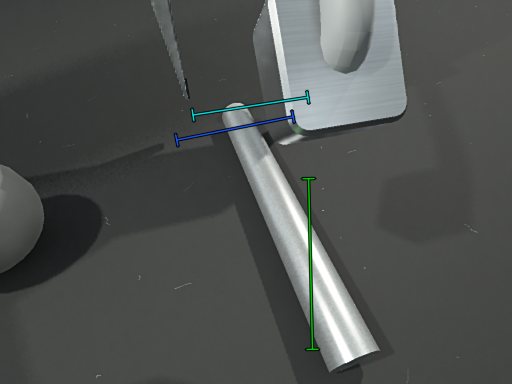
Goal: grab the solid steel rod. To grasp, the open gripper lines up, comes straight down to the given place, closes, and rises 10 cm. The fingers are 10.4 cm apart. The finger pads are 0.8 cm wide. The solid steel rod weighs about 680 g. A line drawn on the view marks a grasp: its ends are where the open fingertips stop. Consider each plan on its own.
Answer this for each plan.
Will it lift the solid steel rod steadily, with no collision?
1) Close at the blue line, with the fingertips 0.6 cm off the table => No
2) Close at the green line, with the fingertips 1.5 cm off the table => No
